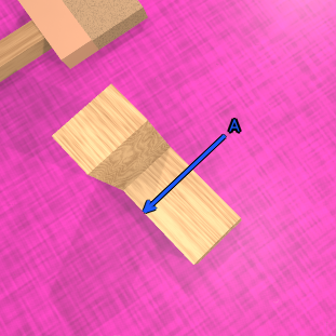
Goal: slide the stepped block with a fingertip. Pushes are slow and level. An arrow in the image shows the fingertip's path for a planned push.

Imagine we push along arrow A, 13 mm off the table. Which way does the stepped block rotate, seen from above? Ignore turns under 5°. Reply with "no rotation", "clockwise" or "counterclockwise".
clockwise
